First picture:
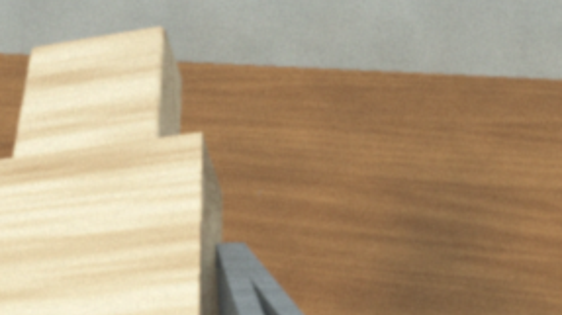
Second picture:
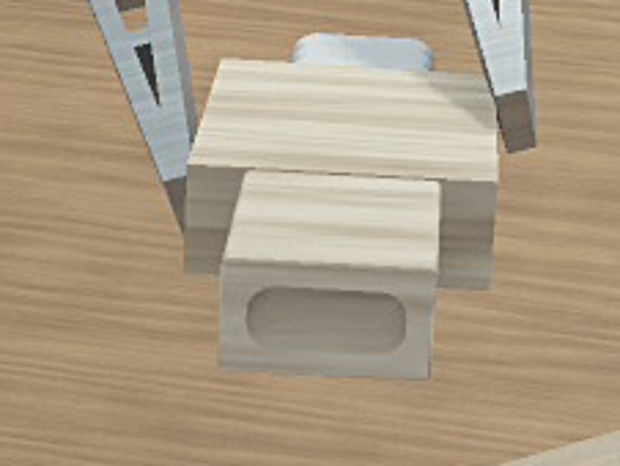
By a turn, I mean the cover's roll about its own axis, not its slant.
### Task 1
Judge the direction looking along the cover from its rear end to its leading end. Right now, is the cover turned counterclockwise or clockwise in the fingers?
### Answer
counterclockwise

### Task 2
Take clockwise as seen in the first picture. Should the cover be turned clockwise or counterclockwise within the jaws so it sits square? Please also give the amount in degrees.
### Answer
clockwise, 16°

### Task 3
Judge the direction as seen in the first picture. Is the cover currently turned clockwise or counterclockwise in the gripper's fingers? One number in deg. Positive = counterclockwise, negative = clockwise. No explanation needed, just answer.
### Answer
16

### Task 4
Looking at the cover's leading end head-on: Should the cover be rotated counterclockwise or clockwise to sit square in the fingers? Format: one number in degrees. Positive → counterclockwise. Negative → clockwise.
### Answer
16
